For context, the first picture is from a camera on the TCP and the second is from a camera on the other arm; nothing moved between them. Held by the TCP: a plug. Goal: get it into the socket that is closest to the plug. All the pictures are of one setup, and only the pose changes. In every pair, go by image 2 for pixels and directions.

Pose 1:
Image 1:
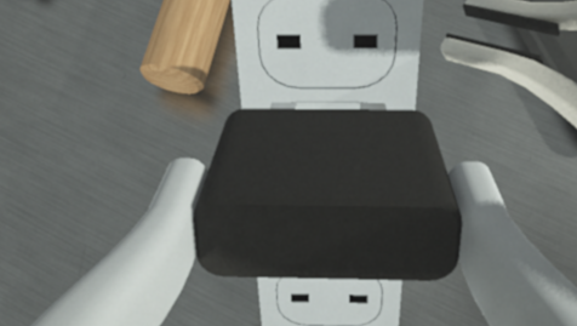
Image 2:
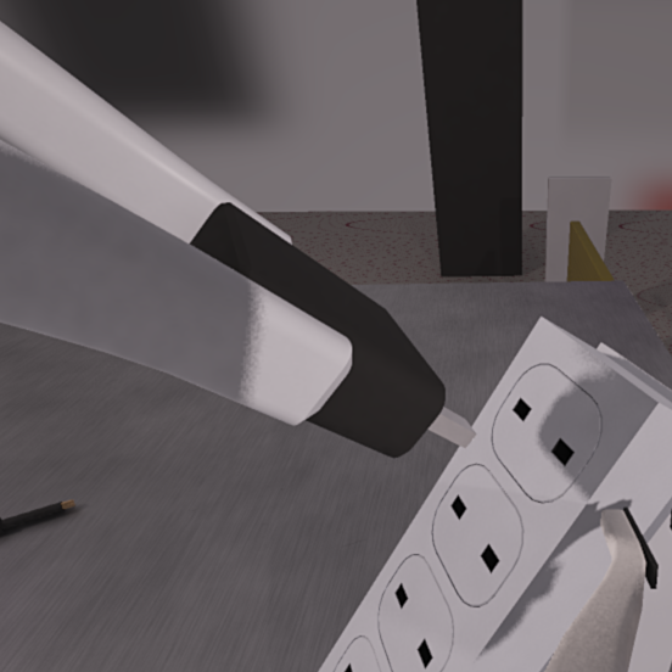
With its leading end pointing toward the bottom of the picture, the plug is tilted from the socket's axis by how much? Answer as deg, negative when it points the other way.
9
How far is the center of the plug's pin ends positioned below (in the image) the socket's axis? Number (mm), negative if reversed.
3.1
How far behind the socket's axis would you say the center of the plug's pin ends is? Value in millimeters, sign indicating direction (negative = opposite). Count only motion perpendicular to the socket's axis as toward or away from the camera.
0.4
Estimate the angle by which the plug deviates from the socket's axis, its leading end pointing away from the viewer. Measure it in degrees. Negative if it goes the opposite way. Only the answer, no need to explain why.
3
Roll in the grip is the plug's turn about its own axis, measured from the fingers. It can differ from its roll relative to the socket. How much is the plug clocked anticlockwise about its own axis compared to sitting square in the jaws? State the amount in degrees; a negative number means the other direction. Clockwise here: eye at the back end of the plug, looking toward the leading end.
0
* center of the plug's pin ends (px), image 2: [448, 408]
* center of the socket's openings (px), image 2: [541, 429]

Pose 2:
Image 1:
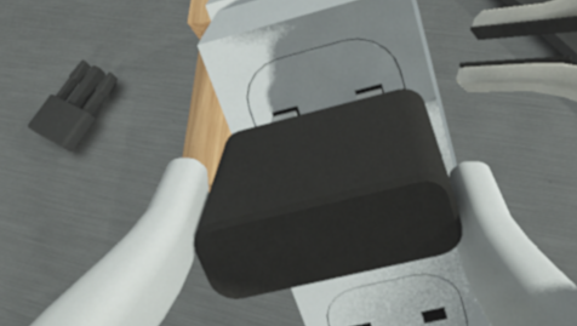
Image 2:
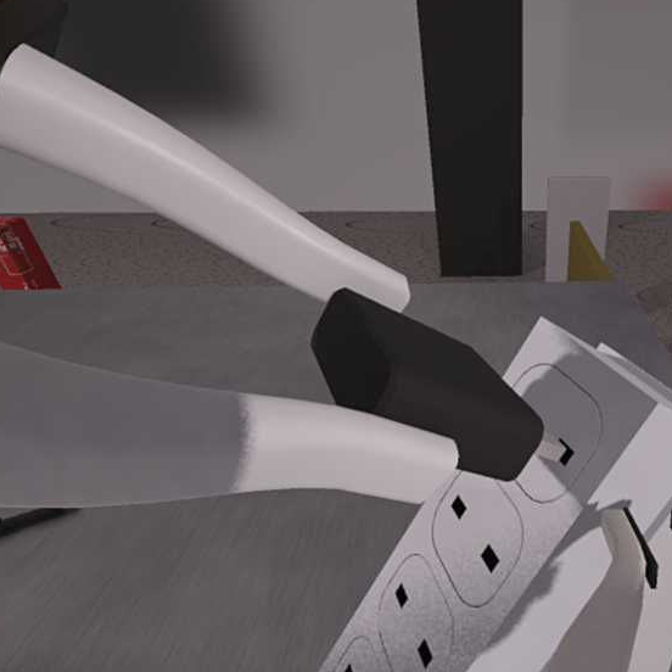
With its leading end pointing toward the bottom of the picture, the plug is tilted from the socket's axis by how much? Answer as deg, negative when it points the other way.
0
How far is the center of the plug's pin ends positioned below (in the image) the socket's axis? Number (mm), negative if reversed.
-0.3
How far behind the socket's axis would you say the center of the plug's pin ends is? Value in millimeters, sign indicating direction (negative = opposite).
-0.1
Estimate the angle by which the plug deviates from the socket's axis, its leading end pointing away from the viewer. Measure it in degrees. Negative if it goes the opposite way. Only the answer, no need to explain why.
0
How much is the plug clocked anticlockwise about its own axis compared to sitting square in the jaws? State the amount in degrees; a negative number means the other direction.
16
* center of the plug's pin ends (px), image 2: [535, 426]
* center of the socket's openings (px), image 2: [541, 429]

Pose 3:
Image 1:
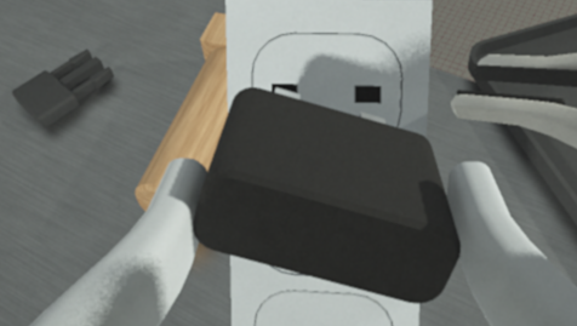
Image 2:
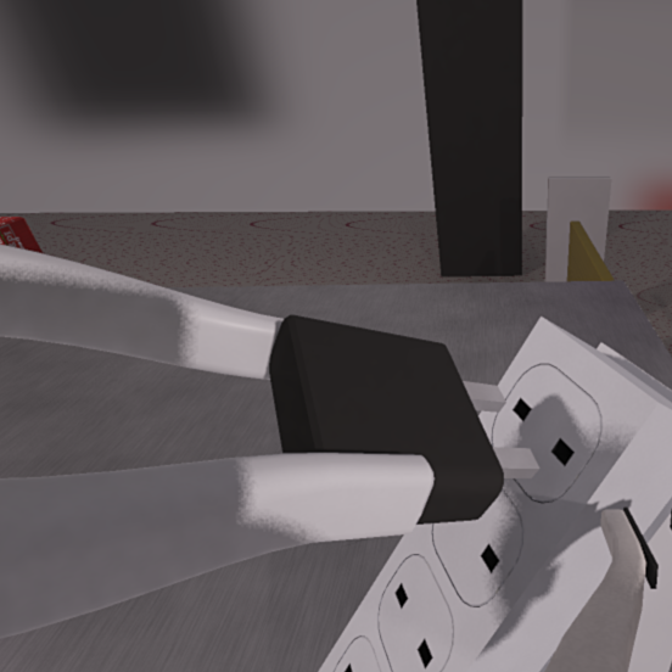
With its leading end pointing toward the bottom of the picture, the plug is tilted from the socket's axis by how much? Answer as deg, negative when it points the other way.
-12
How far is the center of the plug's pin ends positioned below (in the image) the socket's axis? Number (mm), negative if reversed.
2.5
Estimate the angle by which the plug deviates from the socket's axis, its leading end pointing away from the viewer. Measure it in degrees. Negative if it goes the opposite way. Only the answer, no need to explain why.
-1
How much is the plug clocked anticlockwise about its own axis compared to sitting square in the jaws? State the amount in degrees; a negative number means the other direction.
-17
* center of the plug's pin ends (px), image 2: [515, 429]
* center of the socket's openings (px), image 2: [541, 429]

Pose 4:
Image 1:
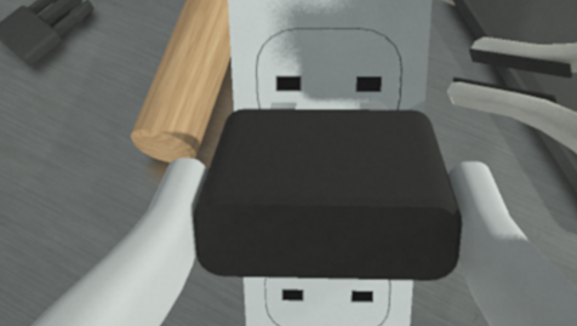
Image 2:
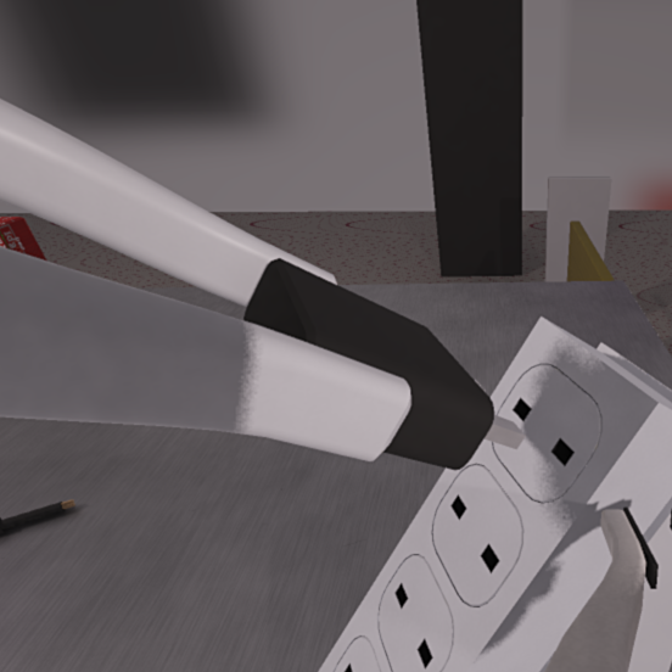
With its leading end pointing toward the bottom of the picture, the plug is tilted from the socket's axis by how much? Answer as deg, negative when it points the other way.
0
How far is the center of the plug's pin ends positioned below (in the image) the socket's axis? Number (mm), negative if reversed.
0.0
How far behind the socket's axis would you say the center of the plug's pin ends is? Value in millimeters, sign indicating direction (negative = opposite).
0.0
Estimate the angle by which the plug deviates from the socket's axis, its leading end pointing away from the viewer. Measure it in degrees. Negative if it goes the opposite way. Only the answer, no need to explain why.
0
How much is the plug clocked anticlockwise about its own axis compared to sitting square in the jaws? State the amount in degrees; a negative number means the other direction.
0
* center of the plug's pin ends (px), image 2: [496, 412]
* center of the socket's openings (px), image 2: [541, 429]
